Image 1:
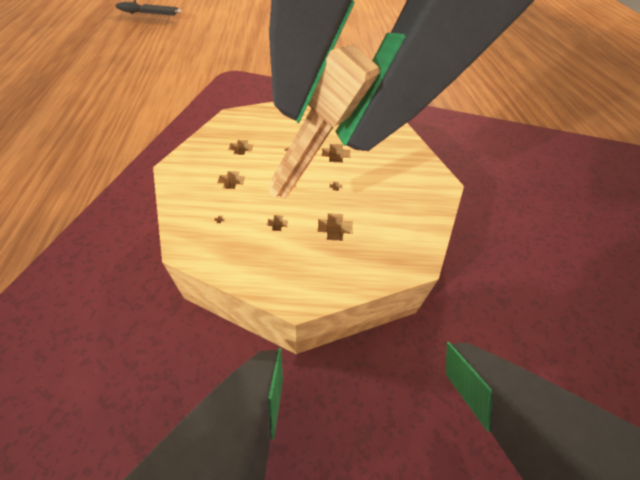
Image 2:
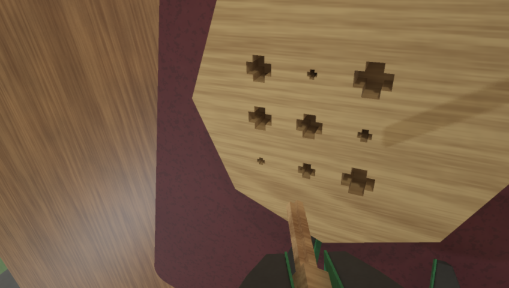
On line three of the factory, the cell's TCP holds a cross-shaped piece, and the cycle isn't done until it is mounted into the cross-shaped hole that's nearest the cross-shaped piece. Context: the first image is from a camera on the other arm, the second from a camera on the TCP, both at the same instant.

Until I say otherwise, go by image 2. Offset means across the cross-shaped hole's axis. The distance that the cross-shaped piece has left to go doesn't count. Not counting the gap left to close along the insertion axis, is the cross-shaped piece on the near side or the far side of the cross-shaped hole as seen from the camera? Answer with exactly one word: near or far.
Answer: far

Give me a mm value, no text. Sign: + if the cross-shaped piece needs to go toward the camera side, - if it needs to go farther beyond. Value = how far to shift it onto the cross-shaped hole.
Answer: 3.0

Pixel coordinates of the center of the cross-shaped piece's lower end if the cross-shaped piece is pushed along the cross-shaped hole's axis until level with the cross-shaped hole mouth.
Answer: (309, 178)

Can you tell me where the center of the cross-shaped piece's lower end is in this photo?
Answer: (295, 206)

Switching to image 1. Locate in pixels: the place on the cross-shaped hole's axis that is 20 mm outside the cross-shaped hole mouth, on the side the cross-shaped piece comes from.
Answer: (274, 185)

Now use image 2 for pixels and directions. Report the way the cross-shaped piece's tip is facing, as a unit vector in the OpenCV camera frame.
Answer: [-0.02, -0.50, 0.87]

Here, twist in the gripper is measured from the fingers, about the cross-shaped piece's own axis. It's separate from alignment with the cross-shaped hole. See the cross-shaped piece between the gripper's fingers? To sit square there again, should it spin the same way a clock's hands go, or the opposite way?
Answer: It should spin the opposite way to a clock's hands, by 30°.

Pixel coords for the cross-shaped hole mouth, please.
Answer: (306, 171)

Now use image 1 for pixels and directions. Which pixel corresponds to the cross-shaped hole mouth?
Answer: (277, 222)

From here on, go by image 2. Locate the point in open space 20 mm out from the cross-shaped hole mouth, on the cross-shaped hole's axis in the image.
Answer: (292, 196)

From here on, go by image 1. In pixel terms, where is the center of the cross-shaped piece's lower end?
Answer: (277, 190)

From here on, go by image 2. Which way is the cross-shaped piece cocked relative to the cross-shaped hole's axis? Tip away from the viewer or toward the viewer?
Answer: Away

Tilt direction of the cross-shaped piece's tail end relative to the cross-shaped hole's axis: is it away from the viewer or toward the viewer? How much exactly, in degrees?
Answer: 9° toward

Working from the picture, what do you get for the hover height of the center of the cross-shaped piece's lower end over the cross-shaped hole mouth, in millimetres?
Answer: 21.5

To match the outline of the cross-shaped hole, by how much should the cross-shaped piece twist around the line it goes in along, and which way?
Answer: Anticlockwise, 30°.

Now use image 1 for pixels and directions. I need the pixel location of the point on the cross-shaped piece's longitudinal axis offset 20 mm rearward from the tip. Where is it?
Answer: (304, 147)

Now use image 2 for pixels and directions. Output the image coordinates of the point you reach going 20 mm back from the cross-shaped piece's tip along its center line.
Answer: (302, 243)

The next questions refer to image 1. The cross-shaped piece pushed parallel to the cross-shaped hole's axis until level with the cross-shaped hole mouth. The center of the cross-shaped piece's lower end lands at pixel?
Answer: (280, 230)

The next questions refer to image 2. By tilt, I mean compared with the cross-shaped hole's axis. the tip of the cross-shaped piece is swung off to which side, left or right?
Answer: left
